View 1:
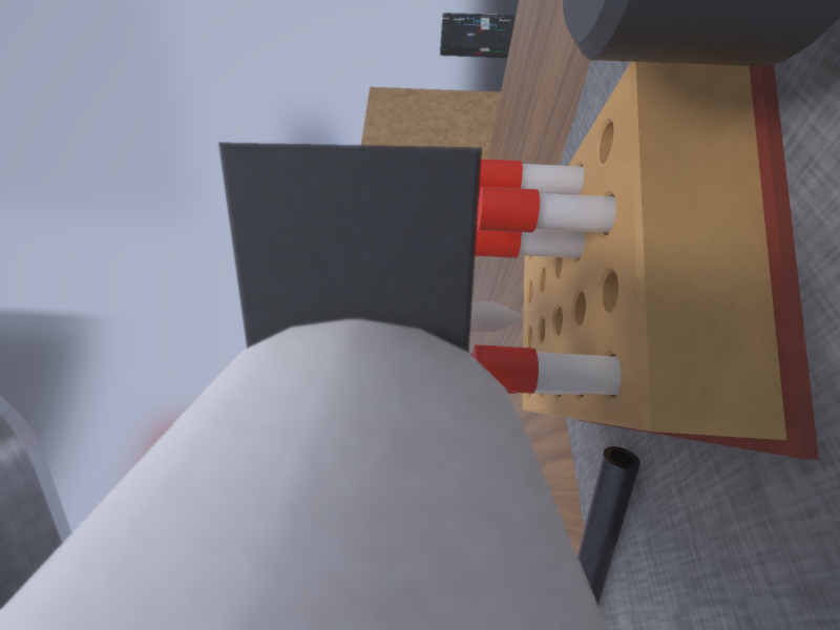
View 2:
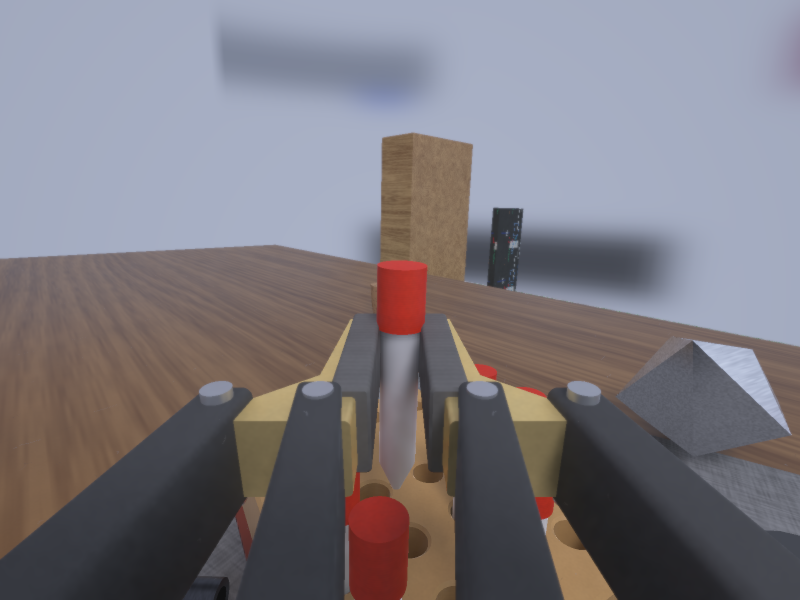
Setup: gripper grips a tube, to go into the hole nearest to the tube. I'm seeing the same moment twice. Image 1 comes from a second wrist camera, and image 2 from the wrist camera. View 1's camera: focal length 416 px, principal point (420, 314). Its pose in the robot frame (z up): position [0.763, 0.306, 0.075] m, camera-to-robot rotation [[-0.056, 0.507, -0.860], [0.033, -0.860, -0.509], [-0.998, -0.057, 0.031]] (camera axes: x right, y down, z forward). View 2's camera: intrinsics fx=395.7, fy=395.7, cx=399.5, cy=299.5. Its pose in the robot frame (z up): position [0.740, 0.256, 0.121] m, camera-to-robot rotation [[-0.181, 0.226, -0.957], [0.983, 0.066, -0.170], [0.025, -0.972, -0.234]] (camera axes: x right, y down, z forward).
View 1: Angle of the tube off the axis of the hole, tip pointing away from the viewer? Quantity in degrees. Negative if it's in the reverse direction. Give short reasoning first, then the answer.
If it were straight, the tube would be seen about 78° from end-on
It's seen about 76° from end-on
Its tail end leans 78 - 76 = 2° toward the viewer, so its tip points away from the viewer
Final answer: 2

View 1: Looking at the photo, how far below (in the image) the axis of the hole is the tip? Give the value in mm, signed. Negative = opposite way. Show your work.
Tip at (520, 318), hole at (578, 308)
Gap along the axis ≈ 17.1 mm
Pushed straight in, it lands at (576, 321)
Its miss has a component of 12.5 px toward the bottom of the picture
Scale that way ≈ 3.25 px/mm
Offset = 12.5 / 3.25 = 3.8 mm
Final answer: 3.8

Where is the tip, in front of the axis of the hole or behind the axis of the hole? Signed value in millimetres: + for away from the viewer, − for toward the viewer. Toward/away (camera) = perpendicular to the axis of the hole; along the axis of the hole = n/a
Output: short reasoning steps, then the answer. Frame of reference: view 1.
View 1: tip at (520, 318), hole at (578, 308)
View 2: tip at (396, 486), hole at (409, 539)
Let g be the gap along the axis, d the offset away from view 1's camera, and s the offset downward in view 1
s ≈ 3.9 mm
In view 1 it looks 16.5 mm out along the axis: 0.95 g + 0.33 d = 16.5
In view 2 it looks 11.8 mm out along the axis: 0.71 g + 0.65 d - 0.26 s = 11.8
Solving: g = 17.0 mm, d = 1.2 mm
Final answer: 1.2

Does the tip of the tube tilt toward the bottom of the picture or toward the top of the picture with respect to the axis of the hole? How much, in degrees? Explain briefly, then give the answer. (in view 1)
Tip at (520, 318)
10 mm back along its center line: (488, 316)
If it were straight, that would be at (488, 316)
The difference has a component of 0.5 px toward the bottom of the picture
At about 3.22 px/mm, that's 0.5 / 3.22 = 0.2 mm
Its tail end leans asin(0.2 / 10) = 1° that way, so its tip points toward the top of the picture
Final answer: up, 1°
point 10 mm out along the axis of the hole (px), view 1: (545, 307)
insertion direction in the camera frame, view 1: [1.00, 0.06, -0.03]
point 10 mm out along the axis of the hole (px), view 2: (410, 508)
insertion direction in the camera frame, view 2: [-0.02, 0.97, 0.23]
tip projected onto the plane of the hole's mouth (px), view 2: (394, 539)
